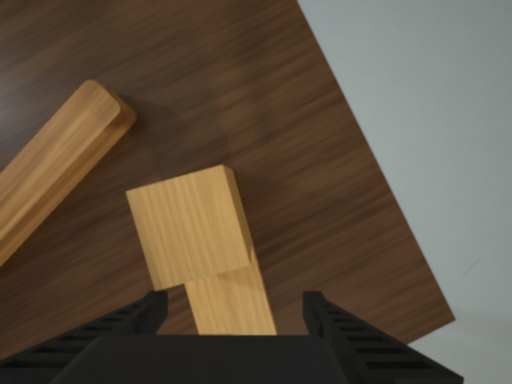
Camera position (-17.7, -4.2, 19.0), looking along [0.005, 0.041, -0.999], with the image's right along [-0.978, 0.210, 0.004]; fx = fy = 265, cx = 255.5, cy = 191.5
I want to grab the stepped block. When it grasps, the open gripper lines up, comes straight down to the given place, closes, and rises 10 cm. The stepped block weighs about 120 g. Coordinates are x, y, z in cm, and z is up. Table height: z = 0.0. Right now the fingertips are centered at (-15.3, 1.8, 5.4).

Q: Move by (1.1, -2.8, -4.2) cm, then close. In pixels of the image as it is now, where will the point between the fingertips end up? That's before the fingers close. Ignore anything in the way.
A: (214, 238)

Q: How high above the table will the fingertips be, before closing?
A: 1.3 cm

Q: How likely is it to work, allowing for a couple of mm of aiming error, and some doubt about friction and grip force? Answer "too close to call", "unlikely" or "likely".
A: likely

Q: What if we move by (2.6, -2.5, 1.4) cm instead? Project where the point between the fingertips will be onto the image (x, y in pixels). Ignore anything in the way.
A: (167, 278)

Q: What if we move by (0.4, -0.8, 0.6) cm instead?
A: (223, 294)

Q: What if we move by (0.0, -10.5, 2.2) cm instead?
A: (178, 88)

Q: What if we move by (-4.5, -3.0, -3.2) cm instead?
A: (297, 220)

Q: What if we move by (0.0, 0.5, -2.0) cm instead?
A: (239, 295)

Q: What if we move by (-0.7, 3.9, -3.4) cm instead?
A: (262, 334)

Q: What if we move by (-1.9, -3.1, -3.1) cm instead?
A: (258, 228)

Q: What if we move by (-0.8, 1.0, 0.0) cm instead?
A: (253, 319)
